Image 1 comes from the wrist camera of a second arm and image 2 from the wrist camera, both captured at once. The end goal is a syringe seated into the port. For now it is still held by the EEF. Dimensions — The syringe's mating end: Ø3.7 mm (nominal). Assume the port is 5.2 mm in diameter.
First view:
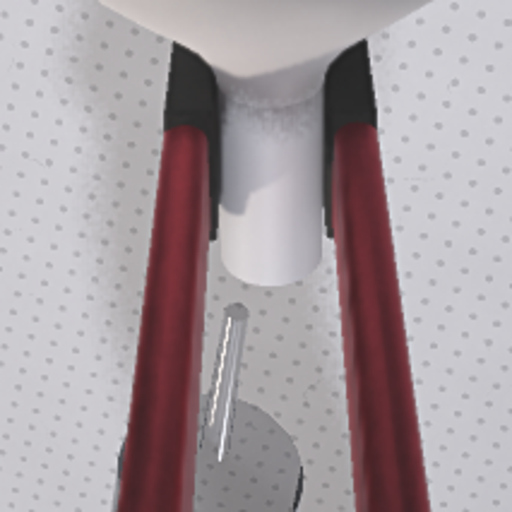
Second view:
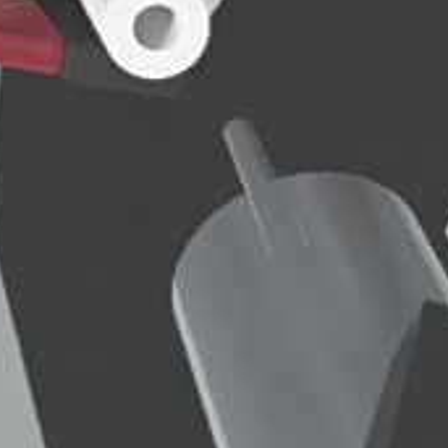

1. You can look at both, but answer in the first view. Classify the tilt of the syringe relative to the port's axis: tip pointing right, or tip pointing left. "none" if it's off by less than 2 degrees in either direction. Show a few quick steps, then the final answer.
Tip at (236, 311)
20 mm back along its center line: (215, 445)
If it were straight, that would be at (239, 446)
The difference has a component of 24.3 px left
At about 8.01 px/mm, that's 24.3 / 8.01 = 3.0 mm
Its back end leans asin(3.0 / 20) = 9° that way, so its tip points right
Final answer: right

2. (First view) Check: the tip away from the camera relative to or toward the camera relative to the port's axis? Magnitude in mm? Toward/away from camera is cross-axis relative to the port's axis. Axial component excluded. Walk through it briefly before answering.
The first view: tip at (236, 311), port at (271, 251)
The second view: tip at (238, 130), port at (156, 28)
Let g be the gap along the axis, d the offset away from the first view's camera, and s the offset to the right in the first view
s ≈ -4.2 mm
In the first view it looks 6.7 mm out along the axis: 0.79 g - 0.61 d - 0.01 s = 6.7
In the second view it looks 12.6 mm out along the axis: 0.42 g + 0.67 d - 0.61 s = 12.6
Solving: g = 13.5 mm, d = 6.5 mm
Final answer: away, 6.5 mm

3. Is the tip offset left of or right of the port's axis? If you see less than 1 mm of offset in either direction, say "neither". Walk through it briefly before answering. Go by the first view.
Tip at (236, 311), port at (271, 251)
Gap along the axis ≈ 13.5 mm
Pushed straight in, it lands at (234, 215)
Its miss has a component of 36.5 px left
Scale that way ≈ 8.74 px/mm
Offset = 36.5 / 8.74 = 4.2 mm
Final answer: left

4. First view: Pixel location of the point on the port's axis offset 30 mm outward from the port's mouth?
(273, 466)

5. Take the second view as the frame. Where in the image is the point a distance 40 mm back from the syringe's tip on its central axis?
(355, 406)

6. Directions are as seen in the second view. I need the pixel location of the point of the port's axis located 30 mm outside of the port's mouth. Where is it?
(238, 155)

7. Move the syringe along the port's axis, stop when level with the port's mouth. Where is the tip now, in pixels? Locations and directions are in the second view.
(203, 77)

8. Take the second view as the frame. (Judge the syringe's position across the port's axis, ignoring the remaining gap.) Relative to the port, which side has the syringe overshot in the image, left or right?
Right
